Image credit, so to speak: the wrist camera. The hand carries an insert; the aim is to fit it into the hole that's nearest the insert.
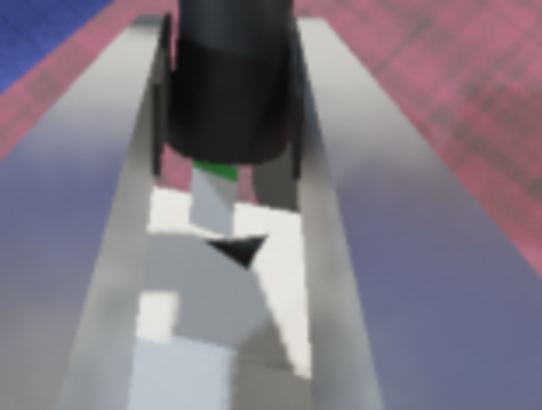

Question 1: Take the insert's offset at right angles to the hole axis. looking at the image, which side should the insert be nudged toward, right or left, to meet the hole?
right
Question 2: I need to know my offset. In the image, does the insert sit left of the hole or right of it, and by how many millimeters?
Left of it, 3.2 mm
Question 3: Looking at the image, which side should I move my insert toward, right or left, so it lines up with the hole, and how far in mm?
Right, 3.2 mm
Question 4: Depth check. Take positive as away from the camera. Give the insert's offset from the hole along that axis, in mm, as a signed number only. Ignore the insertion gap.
-3.3
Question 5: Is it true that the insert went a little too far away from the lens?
No
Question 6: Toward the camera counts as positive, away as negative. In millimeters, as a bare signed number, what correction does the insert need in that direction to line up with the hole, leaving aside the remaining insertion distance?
-3.3
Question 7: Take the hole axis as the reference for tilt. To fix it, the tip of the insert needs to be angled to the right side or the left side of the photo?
It needs to be angled to the right side.
